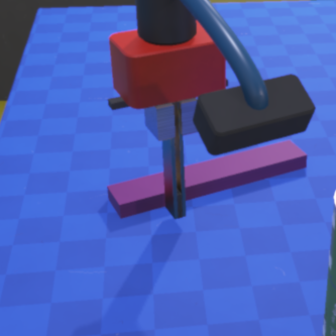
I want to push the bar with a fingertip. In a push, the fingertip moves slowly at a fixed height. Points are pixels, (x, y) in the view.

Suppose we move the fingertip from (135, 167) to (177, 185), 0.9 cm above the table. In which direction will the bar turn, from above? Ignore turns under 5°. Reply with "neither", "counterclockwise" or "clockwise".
counterclockwise
